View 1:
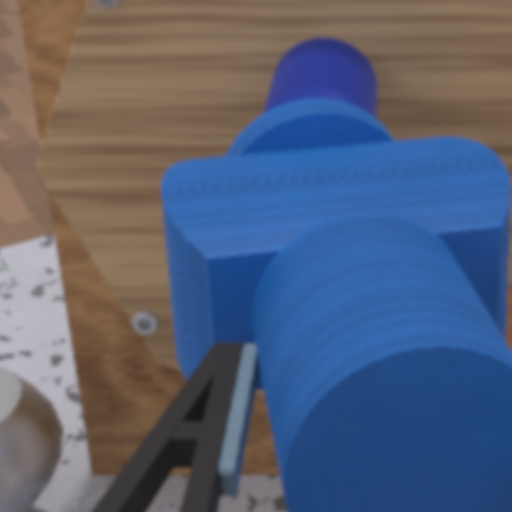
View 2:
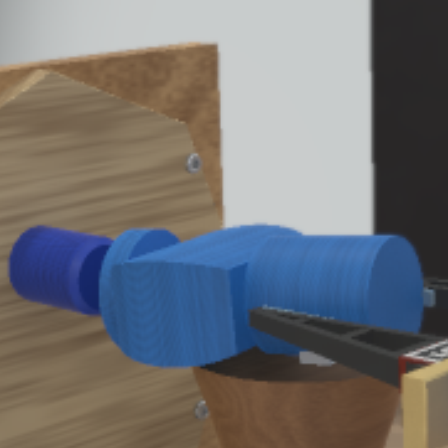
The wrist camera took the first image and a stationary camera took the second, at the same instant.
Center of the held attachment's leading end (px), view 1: (312, 187)
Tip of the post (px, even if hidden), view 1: (316, 146)
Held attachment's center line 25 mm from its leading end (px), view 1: (336, 248)
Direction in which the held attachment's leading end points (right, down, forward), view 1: [-0.22, -0.34, 0.92]
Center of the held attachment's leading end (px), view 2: (134, 290)
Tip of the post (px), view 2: (103, 277)
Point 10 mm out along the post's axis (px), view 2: (127, 282)
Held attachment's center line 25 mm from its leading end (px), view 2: (210, 292)
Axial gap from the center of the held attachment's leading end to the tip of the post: 13.0 mm
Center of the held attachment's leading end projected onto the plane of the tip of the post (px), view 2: (104, 283)
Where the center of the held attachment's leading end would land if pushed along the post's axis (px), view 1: (316, 155)
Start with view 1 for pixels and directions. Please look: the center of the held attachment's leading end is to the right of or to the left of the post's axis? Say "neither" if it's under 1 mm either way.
neither
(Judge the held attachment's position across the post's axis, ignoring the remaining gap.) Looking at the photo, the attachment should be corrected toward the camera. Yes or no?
Yes
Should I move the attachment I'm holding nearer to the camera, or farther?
I should move it nearer.
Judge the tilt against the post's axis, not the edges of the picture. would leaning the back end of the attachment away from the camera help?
yes
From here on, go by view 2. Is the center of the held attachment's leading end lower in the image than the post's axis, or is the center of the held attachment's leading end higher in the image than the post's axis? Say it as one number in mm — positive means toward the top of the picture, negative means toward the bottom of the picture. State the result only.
-1.7
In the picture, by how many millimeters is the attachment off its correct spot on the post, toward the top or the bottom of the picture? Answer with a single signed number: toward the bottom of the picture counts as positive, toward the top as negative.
+1.7 mm
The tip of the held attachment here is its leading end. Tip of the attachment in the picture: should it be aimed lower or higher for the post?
higher
